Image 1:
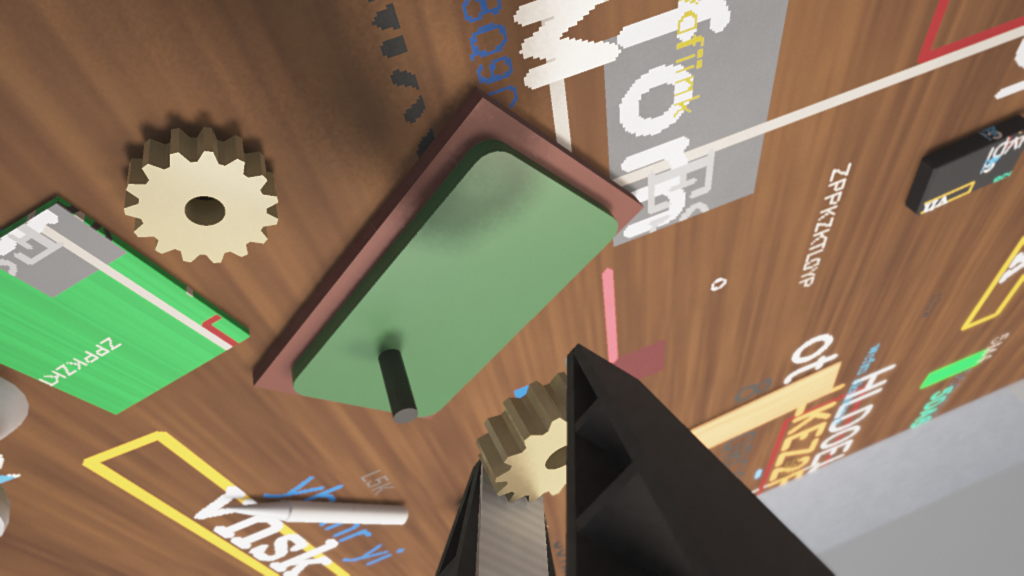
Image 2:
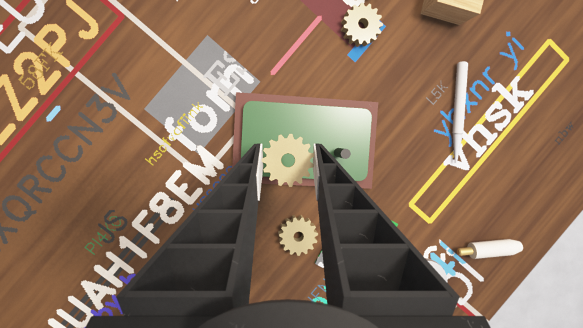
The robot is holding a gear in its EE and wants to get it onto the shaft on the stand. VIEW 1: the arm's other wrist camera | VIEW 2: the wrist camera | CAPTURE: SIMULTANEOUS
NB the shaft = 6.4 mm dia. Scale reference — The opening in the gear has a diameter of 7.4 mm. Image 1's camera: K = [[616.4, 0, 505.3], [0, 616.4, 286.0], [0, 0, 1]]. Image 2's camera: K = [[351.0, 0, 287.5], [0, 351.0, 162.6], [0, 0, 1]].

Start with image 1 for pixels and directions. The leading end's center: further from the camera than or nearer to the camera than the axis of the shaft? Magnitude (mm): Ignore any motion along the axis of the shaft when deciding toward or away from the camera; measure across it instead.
28.9 mm nearer
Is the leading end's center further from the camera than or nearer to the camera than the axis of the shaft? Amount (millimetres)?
28.9 mm nearer
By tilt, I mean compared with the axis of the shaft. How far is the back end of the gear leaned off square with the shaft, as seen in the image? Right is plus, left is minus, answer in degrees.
6.2°
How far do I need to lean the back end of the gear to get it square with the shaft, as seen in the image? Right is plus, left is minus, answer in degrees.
-6.2°
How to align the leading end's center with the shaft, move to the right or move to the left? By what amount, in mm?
27.6 mm left
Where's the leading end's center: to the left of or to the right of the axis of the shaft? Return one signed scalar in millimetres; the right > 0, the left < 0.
27.6
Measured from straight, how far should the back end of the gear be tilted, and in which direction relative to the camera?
1.5°, away from the camera
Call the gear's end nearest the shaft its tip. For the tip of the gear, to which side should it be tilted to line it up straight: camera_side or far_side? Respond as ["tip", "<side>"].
["tip", "camera_side"]
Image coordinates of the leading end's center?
[541, 420]
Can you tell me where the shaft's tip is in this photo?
[405, 416]
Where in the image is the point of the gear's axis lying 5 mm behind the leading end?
[553, 441]
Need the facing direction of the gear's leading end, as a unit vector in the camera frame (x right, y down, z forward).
[-0.43, -0.63, 0.65]
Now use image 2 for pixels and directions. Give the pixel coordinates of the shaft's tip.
[345, 153]
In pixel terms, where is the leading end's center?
[288, 160]
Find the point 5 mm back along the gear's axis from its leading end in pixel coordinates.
[288, 160]
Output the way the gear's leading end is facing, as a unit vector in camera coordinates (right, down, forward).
[0.00, -0.02, 1.00]
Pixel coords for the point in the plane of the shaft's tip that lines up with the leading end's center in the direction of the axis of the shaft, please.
[283, 157]
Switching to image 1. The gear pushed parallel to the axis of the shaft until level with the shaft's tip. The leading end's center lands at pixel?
[491, 310]
